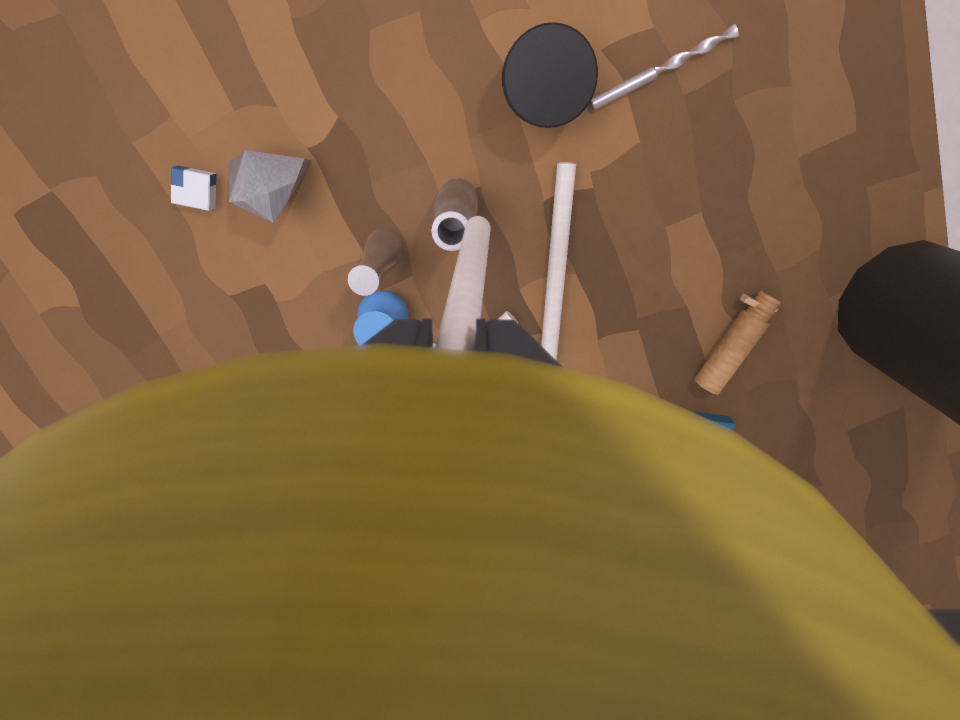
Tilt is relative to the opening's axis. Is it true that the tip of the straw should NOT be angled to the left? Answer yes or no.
no

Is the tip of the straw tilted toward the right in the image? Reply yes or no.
yes

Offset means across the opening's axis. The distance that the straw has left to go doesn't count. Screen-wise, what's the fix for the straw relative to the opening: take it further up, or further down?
Take it further down on the screen.

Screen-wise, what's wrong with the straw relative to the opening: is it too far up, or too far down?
It's too far up on the screen.

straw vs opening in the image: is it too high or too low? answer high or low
high

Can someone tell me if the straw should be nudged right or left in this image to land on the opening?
It should be nudged left.

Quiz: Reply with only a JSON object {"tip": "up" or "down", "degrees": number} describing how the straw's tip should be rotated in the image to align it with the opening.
{"tip": "down", "degrees": 5}
